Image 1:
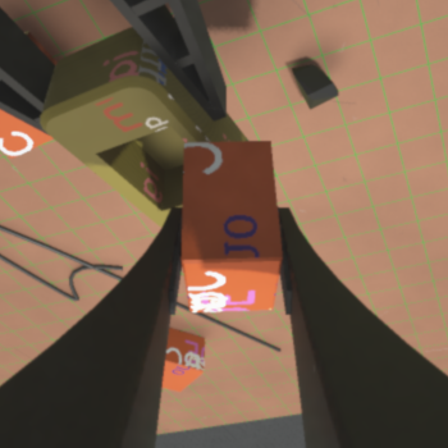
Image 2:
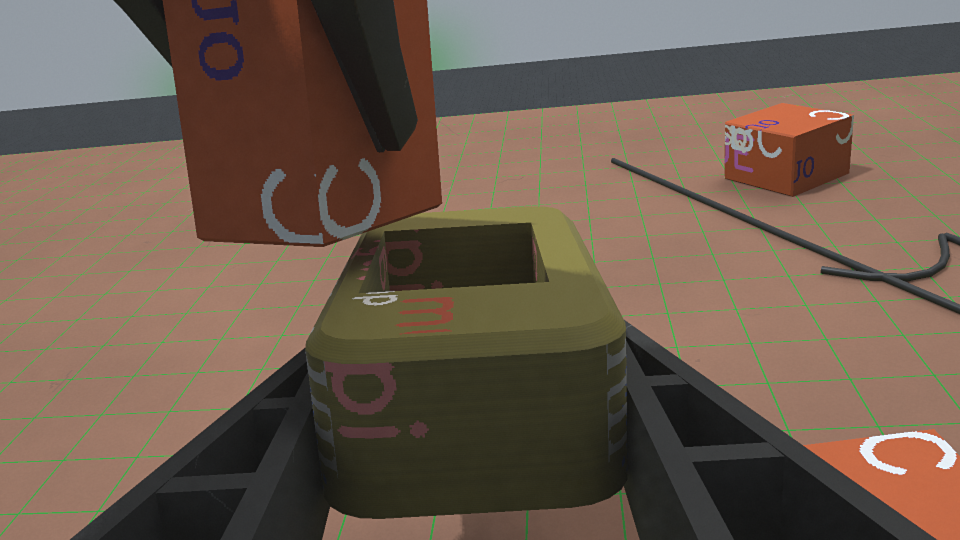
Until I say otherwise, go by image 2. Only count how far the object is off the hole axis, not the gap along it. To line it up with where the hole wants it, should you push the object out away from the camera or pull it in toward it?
Pull in
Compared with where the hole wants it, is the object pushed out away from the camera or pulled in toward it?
Pushed out
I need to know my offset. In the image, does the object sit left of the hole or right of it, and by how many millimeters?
Left of it, 19.0 mm
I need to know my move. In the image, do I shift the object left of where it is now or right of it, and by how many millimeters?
Right of it, 19.0 mm
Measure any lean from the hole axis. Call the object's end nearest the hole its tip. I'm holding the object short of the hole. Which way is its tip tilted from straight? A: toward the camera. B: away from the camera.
A
